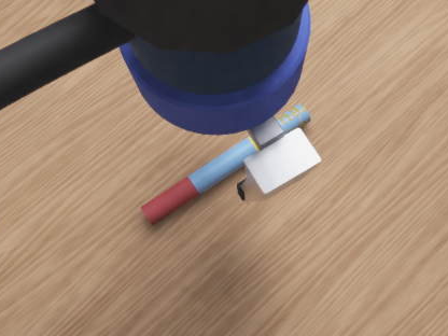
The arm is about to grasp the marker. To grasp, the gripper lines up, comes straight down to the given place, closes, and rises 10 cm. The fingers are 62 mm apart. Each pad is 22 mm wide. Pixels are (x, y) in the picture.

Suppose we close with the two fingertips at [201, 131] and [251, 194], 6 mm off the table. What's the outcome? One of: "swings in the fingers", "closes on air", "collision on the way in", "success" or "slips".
success
